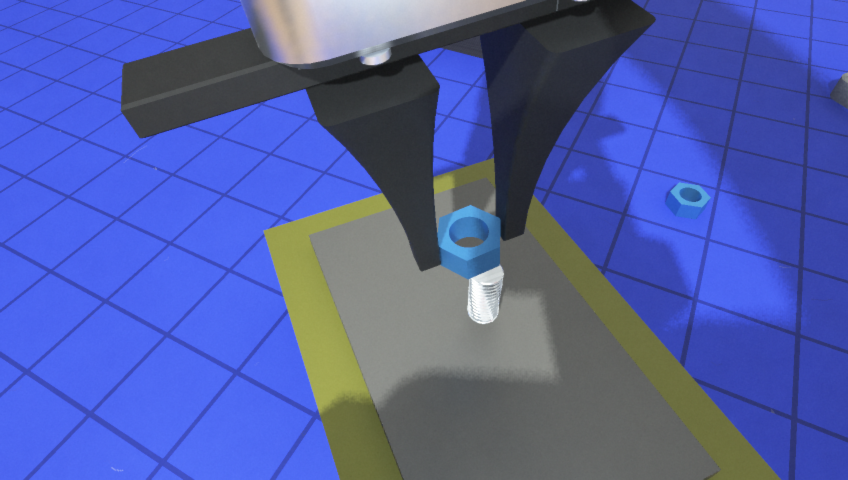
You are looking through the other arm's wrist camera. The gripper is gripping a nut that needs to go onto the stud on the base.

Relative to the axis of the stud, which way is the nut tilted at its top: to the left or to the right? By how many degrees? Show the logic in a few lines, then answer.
Lower end at [469, 251]
10 mm back along its center line: [468, 228]
If it were straight, that would be at [471, 226]
The difference has a component of 2.6 px to the left
At about 3.94 px/mm, that's 2.6 / 3.94 = 0.7 mm
Its top leans asin(0.7 / 10) = 4° that way, so its lower end points to the right
Answer: 4 deg left
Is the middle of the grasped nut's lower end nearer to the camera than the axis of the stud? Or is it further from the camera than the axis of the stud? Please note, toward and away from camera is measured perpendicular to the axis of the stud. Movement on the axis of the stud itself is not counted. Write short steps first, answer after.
Lower end at [469, 251], stud at [486, 270]
Gap along the axis ≈ 11.1 mm
Pushed straight on, it lands at [468, 276]
Its miss has a component of 7.7 px nearer to the camera
Scale that way ≈ 2.74 px/mm
Offset = 7.7 / 2.74 = 2.8 mm
Answer: nearer
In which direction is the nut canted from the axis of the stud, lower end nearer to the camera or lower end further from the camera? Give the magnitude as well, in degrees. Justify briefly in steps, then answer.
If it were straight, the nut would be seen about 41° from end-on
It's seen about 37° from end-on
Its top leans 41 - 37 = 4° nearer to the camera, so its lower end points further from the camera
Answer: 4 deg further
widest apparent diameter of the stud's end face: 33 px
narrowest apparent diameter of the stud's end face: 26 px
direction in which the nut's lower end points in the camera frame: [0.11, 0.62, 0.78]
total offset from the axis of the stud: 5.8 mm
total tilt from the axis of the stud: 6 deg
